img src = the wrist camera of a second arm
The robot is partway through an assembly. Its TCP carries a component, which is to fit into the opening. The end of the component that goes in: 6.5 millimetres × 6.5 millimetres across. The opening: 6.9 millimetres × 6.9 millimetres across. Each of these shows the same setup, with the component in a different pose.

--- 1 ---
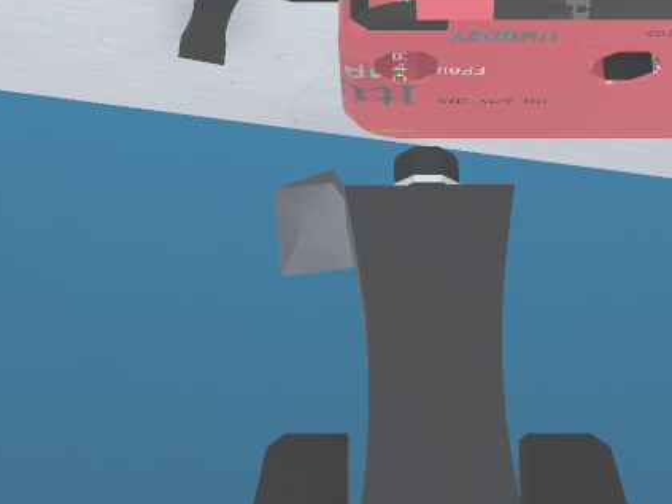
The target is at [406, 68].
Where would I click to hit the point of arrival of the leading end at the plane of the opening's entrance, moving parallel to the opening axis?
[423, 66]
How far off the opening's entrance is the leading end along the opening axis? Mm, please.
10.8 mm

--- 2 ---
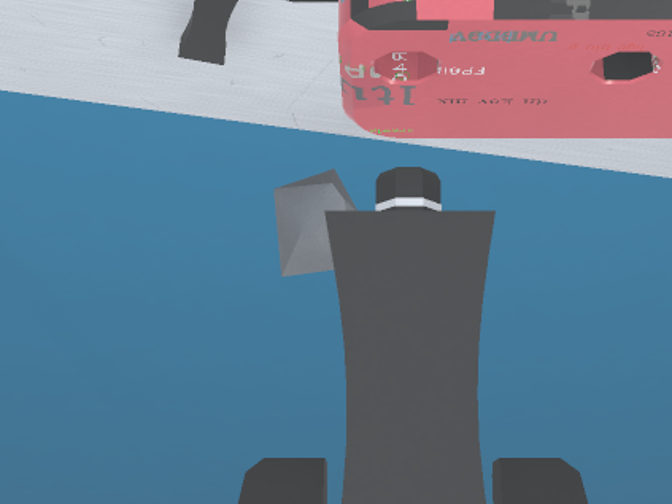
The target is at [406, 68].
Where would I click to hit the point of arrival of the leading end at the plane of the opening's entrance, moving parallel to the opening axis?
[406, 68]
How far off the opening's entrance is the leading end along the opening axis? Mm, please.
12.6 mm

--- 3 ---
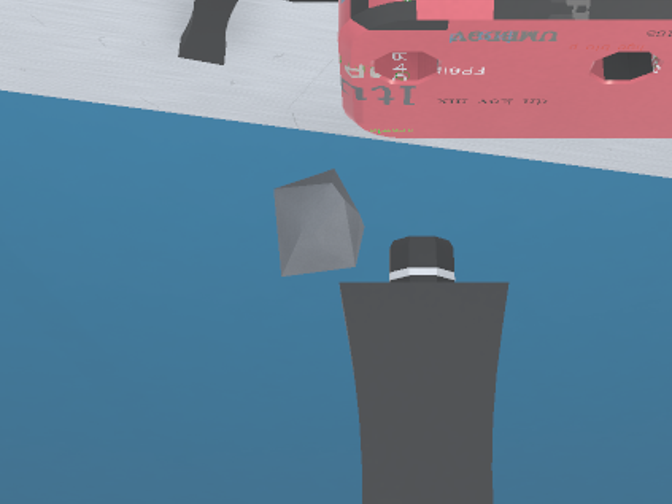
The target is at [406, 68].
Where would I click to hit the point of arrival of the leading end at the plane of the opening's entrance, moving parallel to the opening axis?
[417, 81]
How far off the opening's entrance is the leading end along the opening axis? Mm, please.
18.9 mm

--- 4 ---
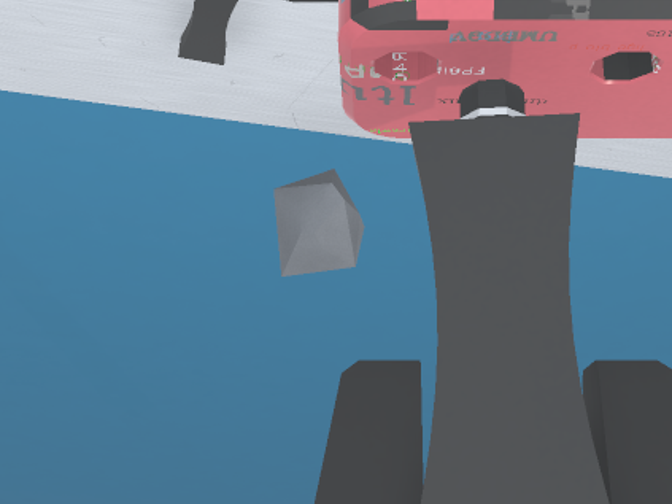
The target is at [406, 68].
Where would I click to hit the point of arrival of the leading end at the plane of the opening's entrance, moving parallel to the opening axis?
[489, 55]
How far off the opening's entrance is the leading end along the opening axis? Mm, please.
4.5 mm
